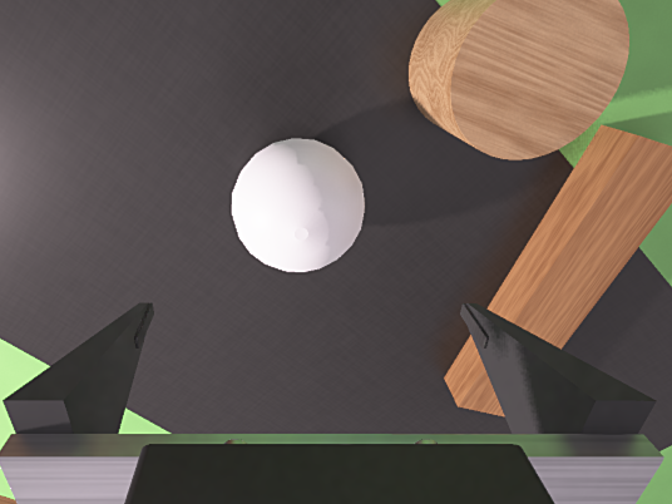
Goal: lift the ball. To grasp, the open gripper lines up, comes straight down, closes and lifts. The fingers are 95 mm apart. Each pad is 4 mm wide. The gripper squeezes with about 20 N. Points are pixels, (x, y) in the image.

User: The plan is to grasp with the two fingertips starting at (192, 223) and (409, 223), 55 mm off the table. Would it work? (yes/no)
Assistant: no
